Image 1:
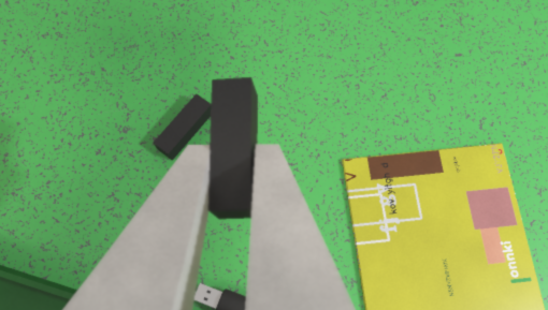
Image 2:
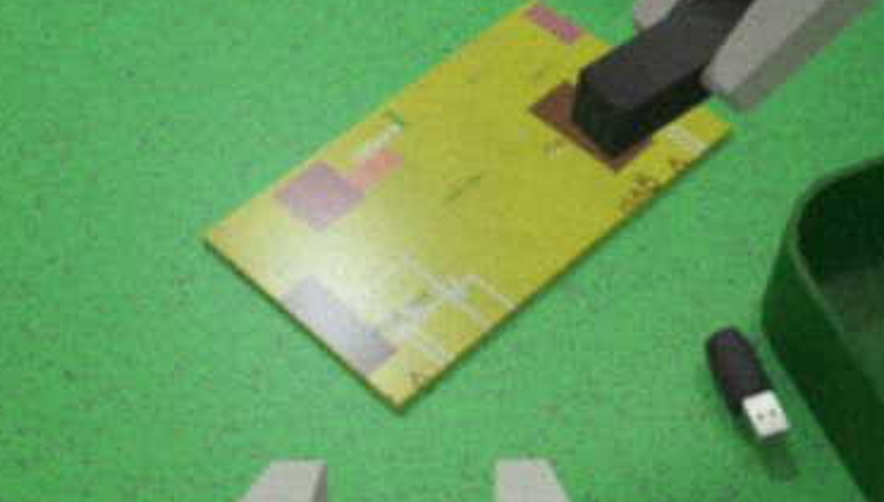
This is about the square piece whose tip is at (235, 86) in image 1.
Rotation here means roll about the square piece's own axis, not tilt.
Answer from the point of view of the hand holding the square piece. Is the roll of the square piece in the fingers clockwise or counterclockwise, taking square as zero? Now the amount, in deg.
Counterclockwise, 7°
